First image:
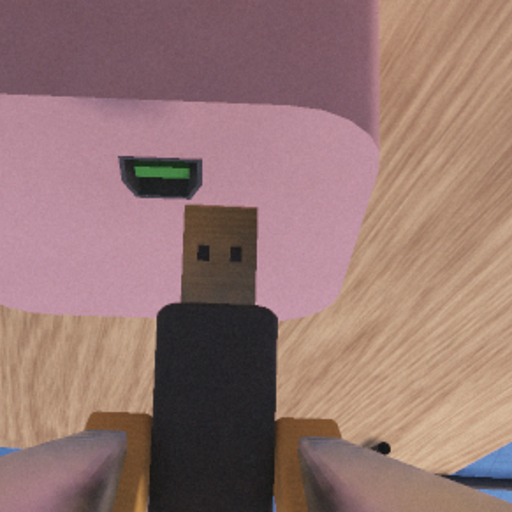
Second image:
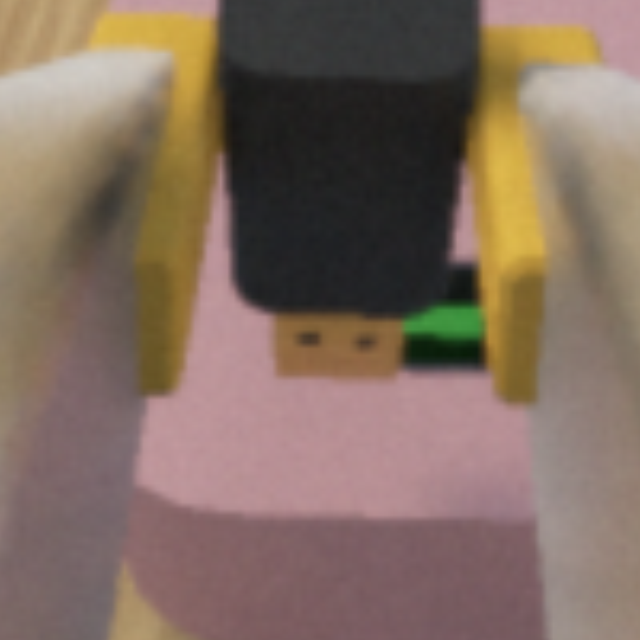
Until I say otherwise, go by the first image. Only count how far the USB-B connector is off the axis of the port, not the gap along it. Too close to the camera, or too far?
Too close.
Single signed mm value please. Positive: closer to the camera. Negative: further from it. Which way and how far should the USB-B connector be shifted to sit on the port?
-5.4
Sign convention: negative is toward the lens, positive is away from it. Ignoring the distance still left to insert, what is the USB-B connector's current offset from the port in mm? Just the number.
-5.4
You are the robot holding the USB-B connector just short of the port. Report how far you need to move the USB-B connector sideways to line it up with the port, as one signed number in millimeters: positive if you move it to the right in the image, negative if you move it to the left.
-7.0 mm
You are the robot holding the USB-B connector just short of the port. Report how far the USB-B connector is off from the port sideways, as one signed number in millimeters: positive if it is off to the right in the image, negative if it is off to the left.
+7.0 mm
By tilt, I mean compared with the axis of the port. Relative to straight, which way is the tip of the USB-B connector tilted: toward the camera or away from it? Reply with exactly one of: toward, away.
toward
